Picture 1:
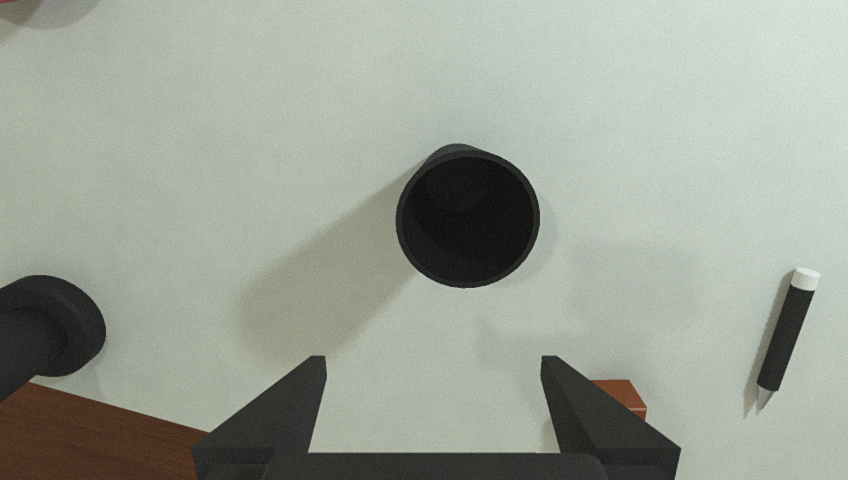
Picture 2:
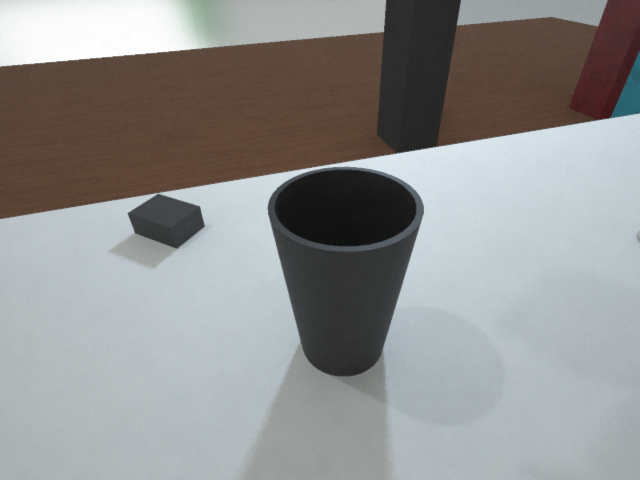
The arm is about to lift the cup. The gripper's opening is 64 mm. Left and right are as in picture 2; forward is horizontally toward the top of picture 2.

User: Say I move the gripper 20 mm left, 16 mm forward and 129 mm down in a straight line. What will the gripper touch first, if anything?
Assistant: Nothing
